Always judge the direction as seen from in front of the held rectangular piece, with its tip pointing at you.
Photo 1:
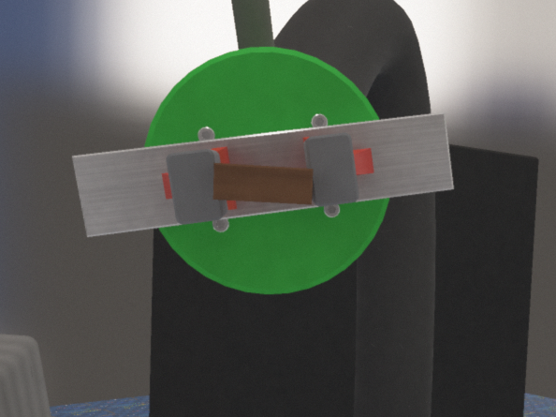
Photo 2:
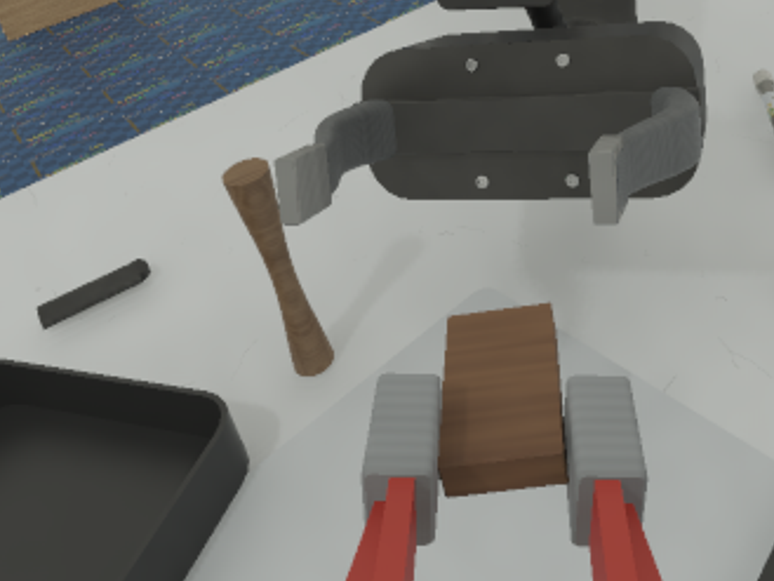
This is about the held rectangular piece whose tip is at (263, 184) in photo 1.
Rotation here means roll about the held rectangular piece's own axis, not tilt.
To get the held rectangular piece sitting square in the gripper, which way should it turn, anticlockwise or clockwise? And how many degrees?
Anticlockwise, 10.5°
